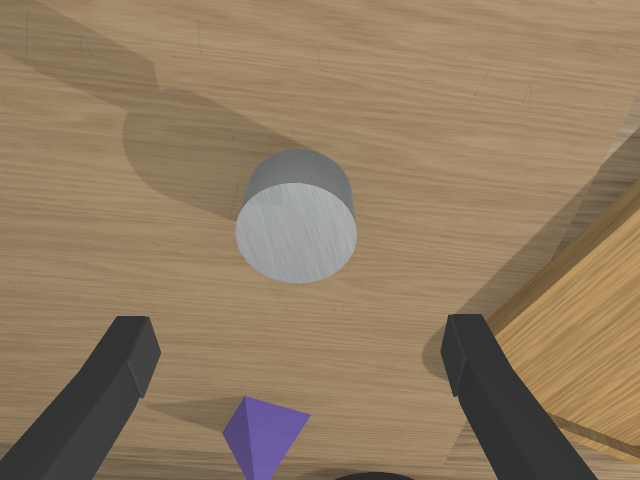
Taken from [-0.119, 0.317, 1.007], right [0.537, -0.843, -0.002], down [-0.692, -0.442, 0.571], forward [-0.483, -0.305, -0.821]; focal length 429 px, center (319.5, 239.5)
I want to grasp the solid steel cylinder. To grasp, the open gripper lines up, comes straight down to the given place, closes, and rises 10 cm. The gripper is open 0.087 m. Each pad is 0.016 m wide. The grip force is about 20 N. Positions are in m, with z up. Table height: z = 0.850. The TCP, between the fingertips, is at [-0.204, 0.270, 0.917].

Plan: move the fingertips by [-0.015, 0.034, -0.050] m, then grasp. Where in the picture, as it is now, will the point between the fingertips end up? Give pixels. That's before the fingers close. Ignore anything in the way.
[209, 227]

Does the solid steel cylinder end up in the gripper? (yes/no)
no

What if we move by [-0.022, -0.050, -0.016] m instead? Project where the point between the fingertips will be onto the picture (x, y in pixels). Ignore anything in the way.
[380, 384]

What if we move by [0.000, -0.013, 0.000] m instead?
[334, 349]
